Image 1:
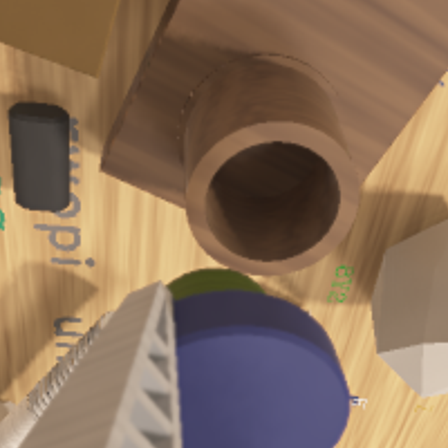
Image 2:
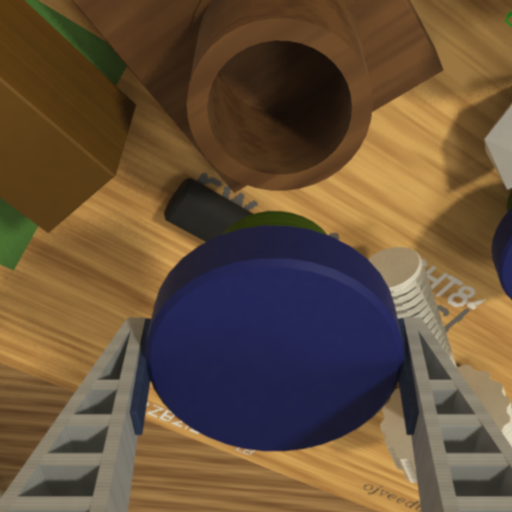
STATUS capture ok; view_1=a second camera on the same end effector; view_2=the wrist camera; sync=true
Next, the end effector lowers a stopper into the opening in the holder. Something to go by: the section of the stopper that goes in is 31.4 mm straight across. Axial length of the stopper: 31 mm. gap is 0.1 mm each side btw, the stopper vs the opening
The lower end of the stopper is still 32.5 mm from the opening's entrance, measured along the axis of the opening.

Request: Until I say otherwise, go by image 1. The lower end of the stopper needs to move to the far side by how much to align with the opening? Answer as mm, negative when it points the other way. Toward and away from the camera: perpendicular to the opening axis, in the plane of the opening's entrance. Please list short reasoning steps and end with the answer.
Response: Image 1: leading end at [210, 319], opening at [272, 205]
Image 2: leading end at [274, 266], opening at [279, 112]
Let g be the gap along the axis, d the offset away from image 1's camera, and s the offset to the right in image 1
s ≈ -16.2 mm
In image 1 it looks 20.2 mm out along the axis: 0.53 g + 0.85 d + 0.08 s = 20.2
In image 2 it looks -1.2 mm across the axis (right is positive): 0.93 d + 0.37 s = -1.2
Solving: g = 32.3 mm, d = 5.2 mm
=> -5.2
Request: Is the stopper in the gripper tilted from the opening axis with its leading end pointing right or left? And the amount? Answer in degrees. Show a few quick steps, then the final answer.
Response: Leading end at [210, 319]
30 mm back along its center line: [227, 423]
If it were straight, that would be at [215, 429]
The difference has a component of 13.6 px right
At about 5.63 px/mm, that's 13.6 / 5.63 = 2.4 mm
Its tail end leans asin(2.4 / 30) = 5° that way, so its leading end points left
=> Left, 5°
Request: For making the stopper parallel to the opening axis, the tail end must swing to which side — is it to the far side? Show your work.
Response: Leading end at [210, 319]
30 mm back along its center line: [227, 423]
If it were straight, that would be at [215, 429]
The difference has a component of 3.8 px to the near side
At about 3.73 px/mm, that's 3.8 / 3.73 = 1.0 mm
Its tail end leans asin(1.0 / 30) = 2° that way, so its leading end points to the far side
=> Yes
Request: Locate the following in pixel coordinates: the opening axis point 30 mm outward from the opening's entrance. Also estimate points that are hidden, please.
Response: [285, 284]
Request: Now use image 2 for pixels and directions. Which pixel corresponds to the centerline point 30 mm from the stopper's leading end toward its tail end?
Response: [274, 364]
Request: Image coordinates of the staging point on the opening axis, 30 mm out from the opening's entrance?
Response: [280, 188]
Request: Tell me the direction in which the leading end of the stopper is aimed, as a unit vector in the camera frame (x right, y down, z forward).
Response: [0.00, -0.63, 0.77]
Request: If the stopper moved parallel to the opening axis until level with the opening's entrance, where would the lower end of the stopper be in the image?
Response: [274, 178]
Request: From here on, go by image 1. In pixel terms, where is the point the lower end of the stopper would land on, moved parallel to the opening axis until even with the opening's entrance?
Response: [206, 232]
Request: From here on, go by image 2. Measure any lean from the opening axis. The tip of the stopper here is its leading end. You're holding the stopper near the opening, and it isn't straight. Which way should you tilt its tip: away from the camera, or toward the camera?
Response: toward
